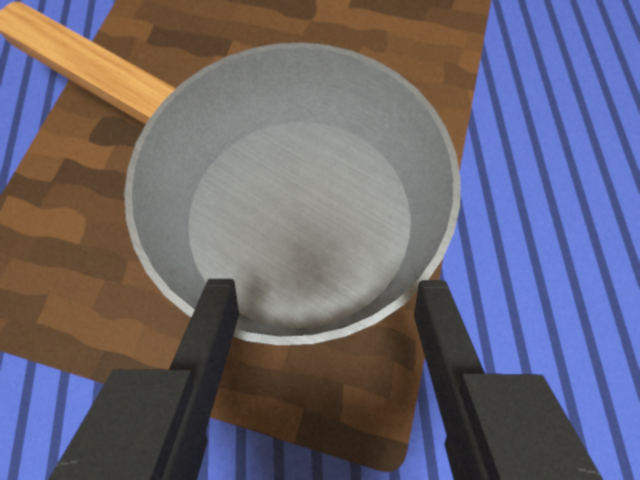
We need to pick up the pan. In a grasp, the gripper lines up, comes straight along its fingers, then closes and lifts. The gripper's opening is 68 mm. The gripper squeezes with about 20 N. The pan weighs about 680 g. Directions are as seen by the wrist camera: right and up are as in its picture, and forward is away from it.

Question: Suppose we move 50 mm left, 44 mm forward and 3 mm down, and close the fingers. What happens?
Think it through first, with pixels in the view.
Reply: Open fingertips: (154, 290) and (292, 292)
Their height above the table: 39 mm
Way in: a finger hits the pan at (287, 343).
Answer: A finger hits the pan on the way in.

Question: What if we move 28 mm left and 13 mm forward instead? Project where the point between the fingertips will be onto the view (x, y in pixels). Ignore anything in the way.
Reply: (258, 294)

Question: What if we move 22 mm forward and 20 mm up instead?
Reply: (325, 245)

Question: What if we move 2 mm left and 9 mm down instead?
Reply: (320, 322)
